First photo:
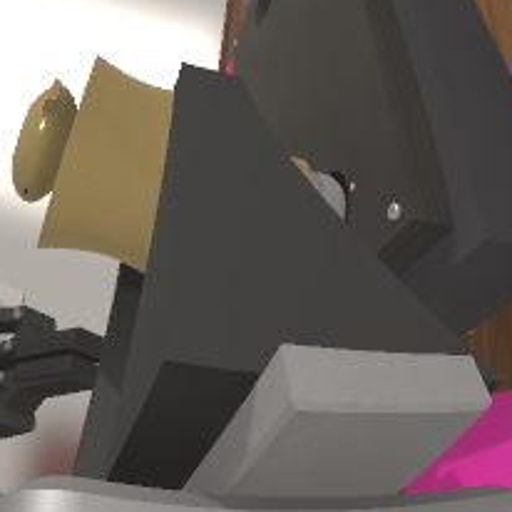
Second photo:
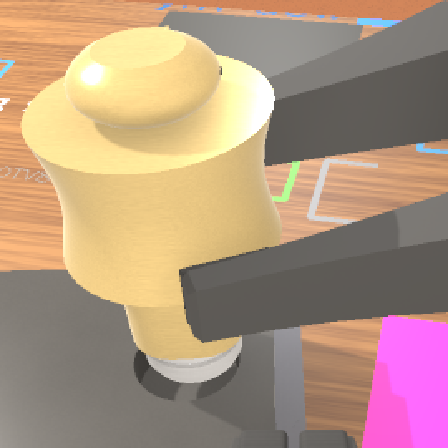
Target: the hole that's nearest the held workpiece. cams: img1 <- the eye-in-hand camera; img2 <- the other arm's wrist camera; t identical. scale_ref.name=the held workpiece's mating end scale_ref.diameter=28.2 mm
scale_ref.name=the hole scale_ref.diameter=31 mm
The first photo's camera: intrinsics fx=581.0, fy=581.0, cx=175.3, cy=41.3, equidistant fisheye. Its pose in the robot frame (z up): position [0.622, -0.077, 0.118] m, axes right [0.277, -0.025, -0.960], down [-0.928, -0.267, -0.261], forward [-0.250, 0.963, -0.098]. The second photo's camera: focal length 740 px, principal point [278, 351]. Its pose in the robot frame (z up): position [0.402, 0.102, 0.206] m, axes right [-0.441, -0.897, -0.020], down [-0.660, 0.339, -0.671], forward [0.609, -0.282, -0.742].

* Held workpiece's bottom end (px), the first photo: [323, 223]
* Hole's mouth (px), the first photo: [324, 220]
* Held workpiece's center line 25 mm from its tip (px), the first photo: [245, 203]
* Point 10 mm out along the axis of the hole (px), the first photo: [294, 214]
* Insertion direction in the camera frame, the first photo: [0.96, 0.26, 0.10]
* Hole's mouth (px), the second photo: [187, 359]
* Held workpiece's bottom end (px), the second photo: [195, 350]
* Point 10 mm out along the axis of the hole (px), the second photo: [183, 335]
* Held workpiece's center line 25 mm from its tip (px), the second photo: [182, 285]
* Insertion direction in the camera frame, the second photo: [0.02, 0.67, 0.74]
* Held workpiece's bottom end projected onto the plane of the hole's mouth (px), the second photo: [195, 354]
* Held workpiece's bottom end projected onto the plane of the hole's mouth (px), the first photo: [327, 224]
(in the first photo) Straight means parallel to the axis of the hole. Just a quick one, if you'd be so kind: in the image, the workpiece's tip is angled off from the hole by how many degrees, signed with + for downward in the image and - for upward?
+3°
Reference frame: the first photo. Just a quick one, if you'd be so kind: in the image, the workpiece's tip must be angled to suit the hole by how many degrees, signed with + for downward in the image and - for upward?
-3°
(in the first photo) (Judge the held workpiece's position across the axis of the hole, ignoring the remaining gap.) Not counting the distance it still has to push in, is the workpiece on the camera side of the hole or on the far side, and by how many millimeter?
On the camera side, 3.0 mm.
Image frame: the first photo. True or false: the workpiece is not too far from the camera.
True
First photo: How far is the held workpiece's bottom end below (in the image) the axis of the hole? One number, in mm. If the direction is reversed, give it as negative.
0.9
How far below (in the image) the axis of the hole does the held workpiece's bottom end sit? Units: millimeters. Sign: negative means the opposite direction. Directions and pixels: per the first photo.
0.9
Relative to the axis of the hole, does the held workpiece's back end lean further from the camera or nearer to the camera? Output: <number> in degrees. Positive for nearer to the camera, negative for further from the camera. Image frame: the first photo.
1
